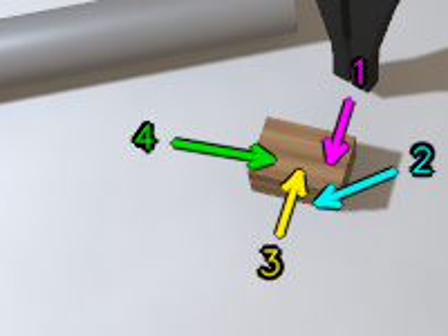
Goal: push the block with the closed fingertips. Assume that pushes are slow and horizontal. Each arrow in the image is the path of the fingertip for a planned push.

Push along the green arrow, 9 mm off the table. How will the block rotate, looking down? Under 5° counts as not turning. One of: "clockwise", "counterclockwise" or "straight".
straight
